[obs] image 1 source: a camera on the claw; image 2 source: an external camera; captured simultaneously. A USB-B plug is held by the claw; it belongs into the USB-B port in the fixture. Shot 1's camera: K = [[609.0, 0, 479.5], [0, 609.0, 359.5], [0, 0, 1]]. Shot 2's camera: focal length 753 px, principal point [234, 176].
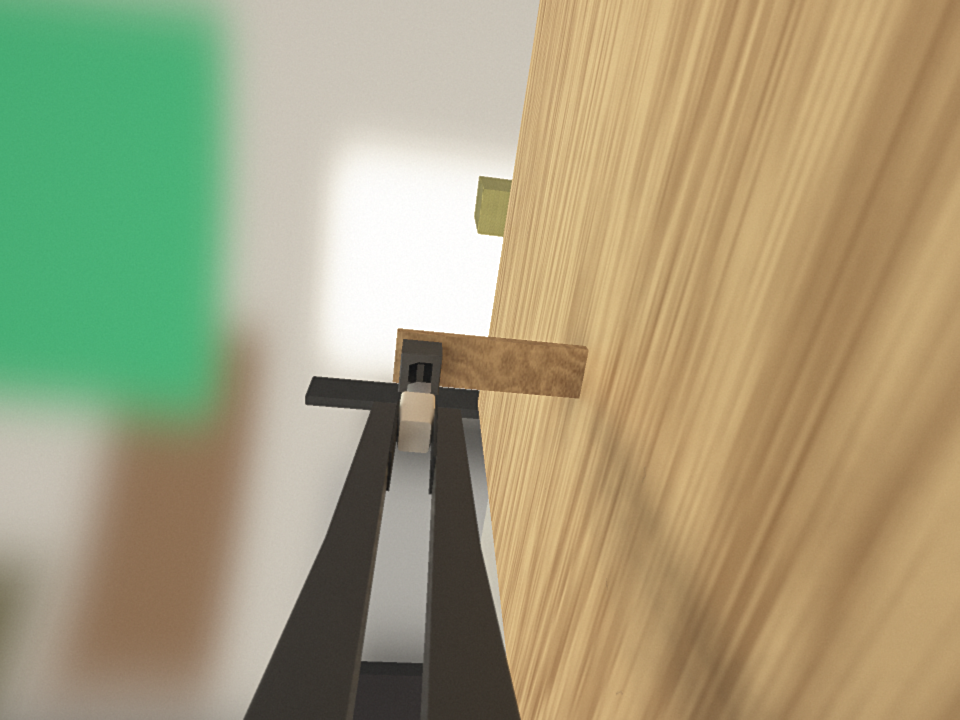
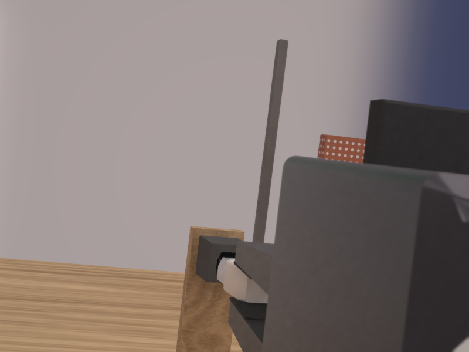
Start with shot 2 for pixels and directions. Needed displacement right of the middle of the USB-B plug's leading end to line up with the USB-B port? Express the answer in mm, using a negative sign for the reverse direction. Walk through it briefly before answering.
Tip at [229, 268], USB-B port at [228, 263]
Gap along the axis ≈ 9.8 mm
Pushed straight in, it lands at [220, 262]
Its miss has a component of 7.9 px left
Scale that way ≈ 2.81 px/mm
Offset = 7.9 / 2.81 = 2.8 mm
=> 2.8

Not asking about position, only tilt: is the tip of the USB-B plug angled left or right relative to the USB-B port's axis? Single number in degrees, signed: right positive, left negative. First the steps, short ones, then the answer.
Tip at [229, 268]
20 mm back along its center line: [249, 280]
If it were straight, that would be at [249, 282]
The difference has a component of 0.1 px right
At about 3.14 px/mm, that's 0.1 / 3.14 = 0.0 mm
Its rear end leans asin(0.0 / 20) = 0° that way
=> 0

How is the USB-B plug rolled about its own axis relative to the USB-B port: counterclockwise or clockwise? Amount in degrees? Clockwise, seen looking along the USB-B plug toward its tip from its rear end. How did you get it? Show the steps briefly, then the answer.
Across its tip, its midline runs from [228, 279] to [230, 257]
Matched to the USB-B port, that would run from [228, 279] to [230, 257]
So it's rolled about 0°
=> 0 deg

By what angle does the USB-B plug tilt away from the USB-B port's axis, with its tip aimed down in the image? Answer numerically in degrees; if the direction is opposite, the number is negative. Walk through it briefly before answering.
Tip at [229, 268]
20 mm back along its center line: [249, 280]
If it were straight, that would be at [249, 282]
The difference has a component of 1.3 px up in the image
At about 3.25 px/mm, that's 1.3 / 3.25 = 0.4 mm
Its rear end leans asin(0.4 / 20) = 1° that way, so its tip points down in the image
=> 1
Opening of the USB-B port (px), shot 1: [420, 374]
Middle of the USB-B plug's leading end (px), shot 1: [418, 393]
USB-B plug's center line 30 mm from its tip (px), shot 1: [414, 435]
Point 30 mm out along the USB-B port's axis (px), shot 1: [418, 411]
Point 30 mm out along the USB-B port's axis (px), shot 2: [258, 283]
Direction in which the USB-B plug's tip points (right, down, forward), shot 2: [-0.31, -0.07, 0.95]
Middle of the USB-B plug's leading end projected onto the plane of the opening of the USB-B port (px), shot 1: [419, 382]

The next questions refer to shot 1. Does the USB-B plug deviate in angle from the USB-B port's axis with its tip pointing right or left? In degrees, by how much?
Right, 1 deg
